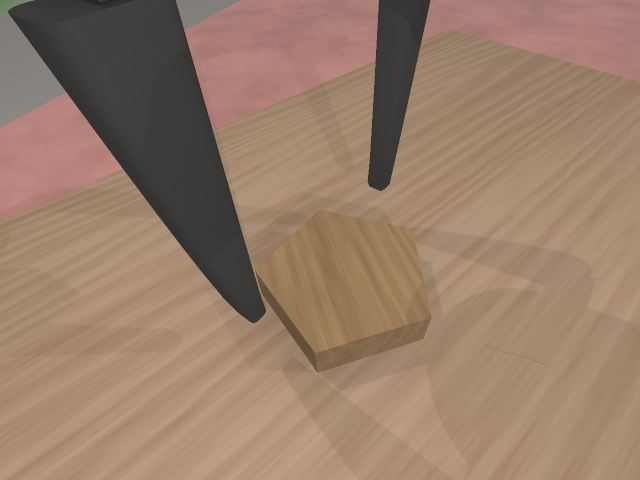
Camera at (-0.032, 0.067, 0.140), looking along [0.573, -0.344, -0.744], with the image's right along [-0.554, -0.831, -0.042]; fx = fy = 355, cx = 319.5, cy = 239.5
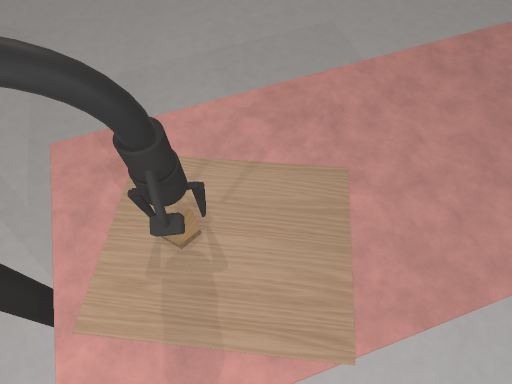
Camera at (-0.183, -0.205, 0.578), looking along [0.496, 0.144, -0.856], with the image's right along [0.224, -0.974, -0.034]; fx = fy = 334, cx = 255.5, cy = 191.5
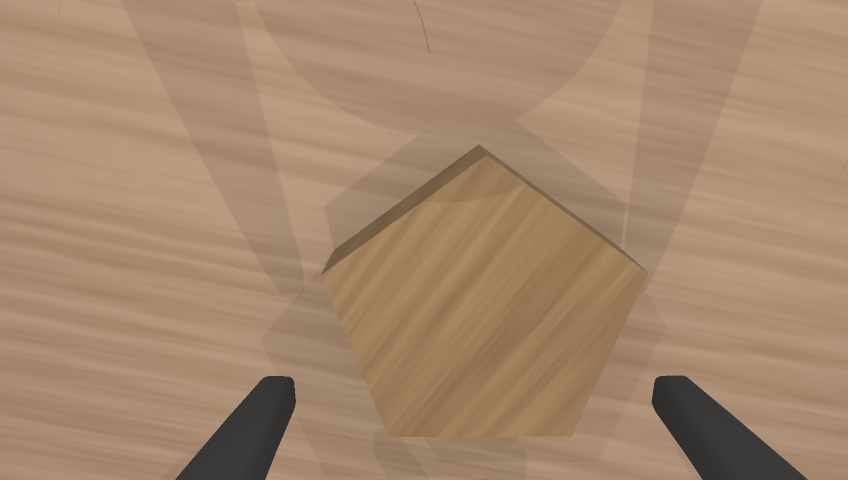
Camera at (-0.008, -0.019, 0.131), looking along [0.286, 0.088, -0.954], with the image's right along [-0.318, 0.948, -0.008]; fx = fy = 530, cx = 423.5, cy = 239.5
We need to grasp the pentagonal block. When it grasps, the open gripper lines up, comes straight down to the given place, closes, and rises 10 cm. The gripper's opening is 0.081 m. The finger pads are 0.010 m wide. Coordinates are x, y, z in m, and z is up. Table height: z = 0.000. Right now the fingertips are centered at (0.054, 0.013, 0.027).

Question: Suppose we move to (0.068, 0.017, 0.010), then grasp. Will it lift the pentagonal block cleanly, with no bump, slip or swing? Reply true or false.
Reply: true

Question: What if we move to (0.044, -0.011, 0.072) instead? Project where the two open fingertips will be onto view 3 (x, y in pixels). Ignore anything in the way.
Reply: (64, 472) and (657, 472)
